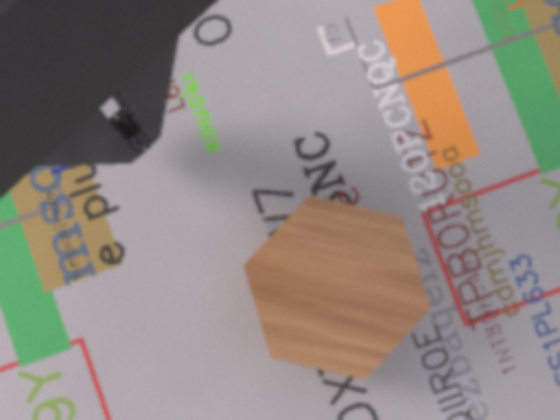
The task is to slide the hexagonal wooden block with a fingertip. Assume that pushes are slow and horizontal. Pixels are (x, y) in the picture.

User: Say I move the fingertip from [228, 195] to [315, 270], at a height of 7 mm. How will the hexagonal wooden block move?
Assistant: It slides along with almost no turn.
